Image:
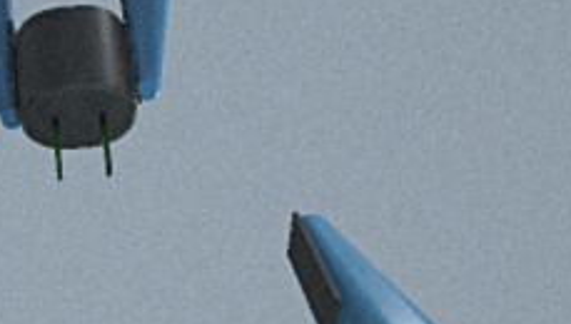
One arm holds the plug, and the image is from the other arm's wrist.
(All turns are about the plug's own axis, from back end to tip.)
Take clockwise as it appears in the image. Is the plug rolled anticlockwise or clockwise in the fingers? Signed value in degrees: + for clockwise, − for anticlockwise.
11

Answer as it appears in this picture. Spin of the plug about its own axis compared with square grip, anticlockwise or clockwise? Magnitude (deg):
Clockwise, 11°

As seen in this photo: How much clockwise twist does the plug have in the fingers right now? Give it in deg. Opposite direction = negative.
11
